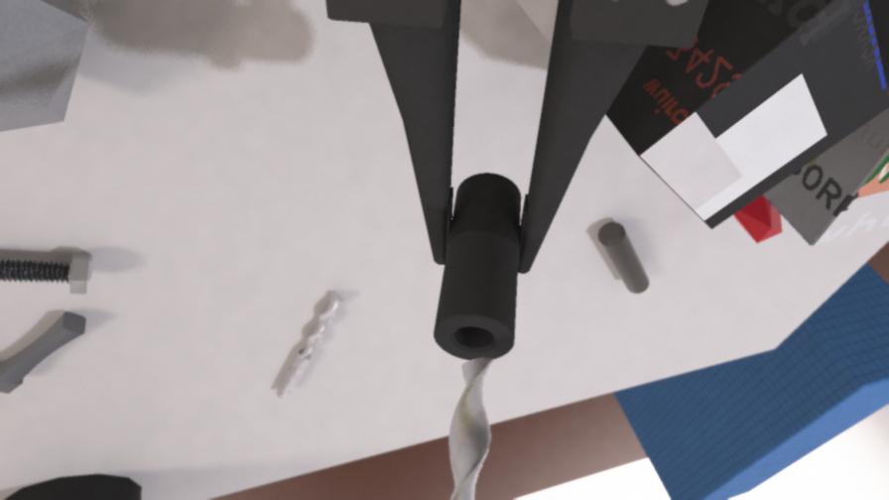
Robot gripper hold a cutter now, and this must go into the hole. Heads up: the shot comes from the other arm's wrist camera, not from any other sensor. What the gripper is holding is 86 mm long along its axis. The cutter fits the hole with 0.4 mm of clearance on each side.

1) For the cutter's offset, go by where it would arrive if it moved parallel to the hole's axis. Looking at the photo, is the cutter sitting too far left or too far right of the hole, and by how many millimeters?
Too far right, 1.2 mm

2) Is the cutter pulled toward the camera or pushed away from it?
pulled

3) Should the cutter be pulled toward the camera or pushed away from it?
pushed

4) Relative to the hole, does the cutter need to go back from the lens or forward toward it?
Back from the lens, 2.0 mm.
